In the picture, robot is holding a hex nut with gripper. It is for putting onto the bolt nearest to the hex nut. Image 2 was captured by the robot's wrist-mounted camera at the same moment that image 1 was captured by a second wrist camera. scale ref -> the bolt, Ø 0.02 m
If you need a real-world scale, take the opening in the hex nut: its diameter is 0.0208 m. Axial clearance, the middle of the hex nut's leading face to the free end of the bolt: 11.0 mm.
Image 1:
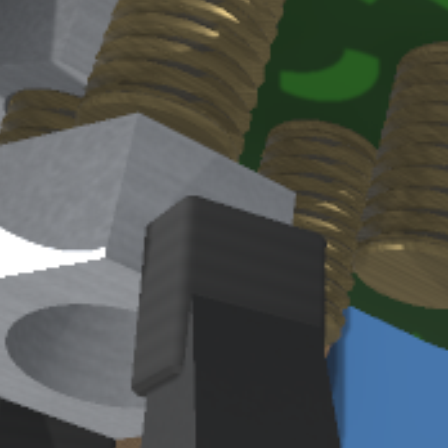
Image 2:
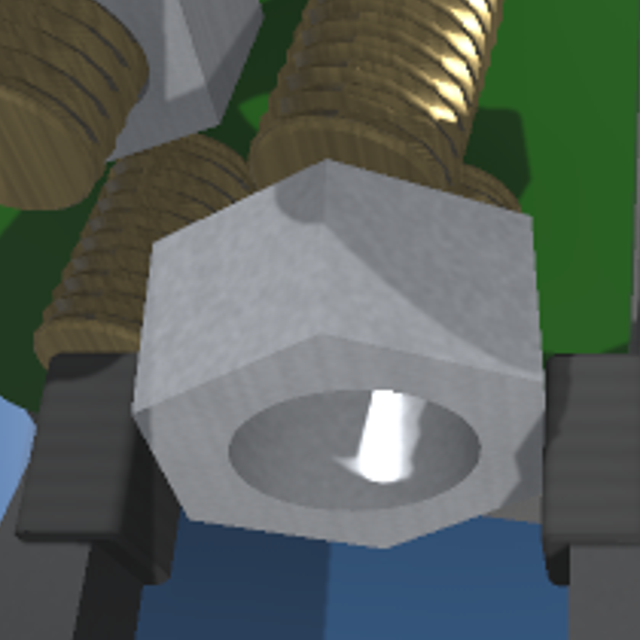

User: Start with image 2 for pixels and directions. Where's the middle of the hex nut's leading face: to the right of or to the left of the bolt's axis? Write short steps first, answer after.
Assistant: Leading end at (359, 289), bolt at (346, 193)
Gap along the axis ≈ 11.0 mm
Pushed straight on, it lands at (387, 196)
Its miss has a component of 40.0 px right
Scale that way ≈ 10.64 px/mm
Offset = 40.0 / 10.64 = 3.8 mm
Final answer: right
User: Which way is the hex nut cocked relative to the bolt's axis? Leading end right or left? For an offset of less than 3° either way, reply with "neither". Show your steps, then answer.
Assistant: Leading end at (359, 289)
10 mm back along its center line: (357, 383)
If it were straight, that would be at (330, 382)
The difference has a component of 26.1 px right
At about 11.69 px/mm, that's 26.1 / 11.69 = 2.2 mm
Its back end leans asin(2.2 / 10) = 13° that way, so its leading end points left
Final answer: left
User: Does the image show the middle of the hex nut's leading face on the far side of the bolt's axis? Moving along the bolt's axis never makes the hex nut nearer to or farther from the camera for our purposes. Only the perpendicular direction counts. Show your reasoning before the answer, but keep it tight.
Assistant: Image 2: leading end at (359, 289), bolt at (346, 193)
Image 1: leading end at (141, 221), bolt at (155, 146)
Let g be the gap along the axis, d the offset away from image 2's camera, and s the offset to the right in image 2
s ≈ 3.8 mm
In image 2 it looks 7.9 mm out along the axis: 0.81 g + 0.59 d - 0.01 s = 7.9
In image 1 it looks 1.1 mm across the axis (right is positive): 0.79 d + 0.61 s = 1.1
Solving: g = 10.9 mm, d = -1.5 mm
Final answer: no
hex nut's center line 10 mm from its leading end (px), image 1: (123, 300)
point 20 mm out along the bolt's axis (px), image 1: (102, 305)
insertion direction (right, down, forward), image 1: [0.22, -0.88, 0.43]
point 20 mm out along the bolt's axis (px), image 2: (288, 368)
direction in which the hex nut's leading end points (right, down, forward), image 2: [-0.09, -0.81, 0.58]
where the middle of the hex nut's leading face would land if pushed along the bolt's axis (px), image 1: (169, 134)
